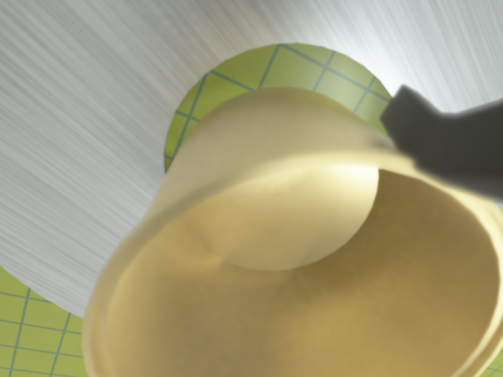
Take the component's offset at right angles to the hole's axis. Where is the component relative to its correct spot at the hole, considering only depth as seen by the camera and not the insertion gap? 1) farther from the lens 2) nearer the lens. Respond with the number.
1

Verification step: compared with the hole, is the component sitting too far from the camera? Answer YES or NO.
YES

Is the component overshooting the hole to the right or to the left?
left

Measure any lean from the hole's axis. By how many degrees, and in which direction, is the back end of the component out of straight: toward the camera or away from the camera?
2.3°, toward the camera
